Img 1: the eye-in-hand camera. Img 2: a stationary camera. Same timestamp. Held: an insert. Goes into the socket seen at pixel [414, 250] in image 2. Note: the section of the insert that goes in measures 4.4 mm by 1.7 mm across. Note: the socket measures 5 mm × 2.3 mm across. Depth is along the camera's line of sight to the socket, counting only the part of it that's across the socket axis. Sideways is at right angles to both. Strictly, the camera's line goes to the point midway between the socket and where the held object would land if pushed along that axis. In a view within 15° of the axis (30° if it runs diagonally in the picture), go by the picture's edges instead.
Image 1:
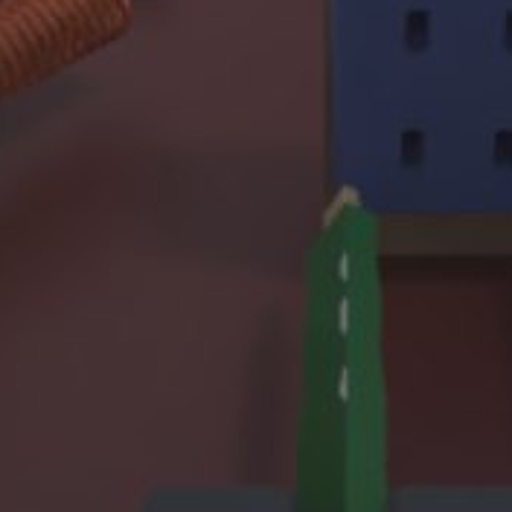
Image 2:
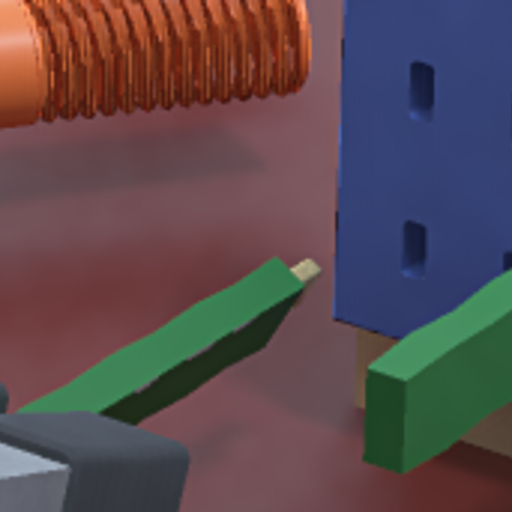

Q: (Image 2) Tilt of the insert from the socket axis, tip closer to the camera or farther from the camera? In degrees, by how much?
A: 0°

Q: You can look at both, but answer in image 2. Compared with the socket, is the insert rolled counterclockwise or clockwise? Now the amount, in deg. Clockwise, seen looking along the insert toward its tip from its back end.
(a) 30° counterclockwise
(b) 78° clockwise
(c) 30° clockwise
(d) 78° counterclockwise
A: c

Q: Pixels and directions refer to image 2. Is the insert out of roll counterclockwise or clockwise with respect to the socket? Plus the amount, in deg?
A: Clockwise, 30°

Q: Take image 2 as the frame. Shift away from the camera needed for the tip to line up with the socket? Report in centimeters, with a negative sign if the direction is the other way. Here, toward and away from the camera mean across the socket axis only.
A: -0.74

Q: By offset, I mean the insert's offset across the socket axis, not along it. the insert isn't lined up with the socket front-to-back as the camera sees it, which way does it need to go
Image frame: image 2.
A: forward, toward the camera
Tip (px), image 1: (341, 203)
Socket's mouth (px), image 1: (412, 149)
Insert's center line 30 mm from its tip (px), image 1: (340, 454)
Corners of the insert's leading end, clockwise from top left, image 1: (344, 184), (359, 191), (337, 221), (323, 215)
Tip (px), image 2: (304, 281)
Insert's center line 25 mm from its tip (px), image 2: (125, 390)
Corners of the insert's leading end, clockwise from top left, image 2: (309, 256), (323, 270), (300, 306), (285, 292)
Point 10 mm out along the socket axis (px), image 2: (347, 292)
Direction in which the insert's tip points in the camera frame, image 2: [0.51, -0.45, 0.73]
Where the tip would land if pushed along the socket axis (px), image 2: (338, 260)
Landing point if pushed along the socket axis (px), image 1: (341, 173)
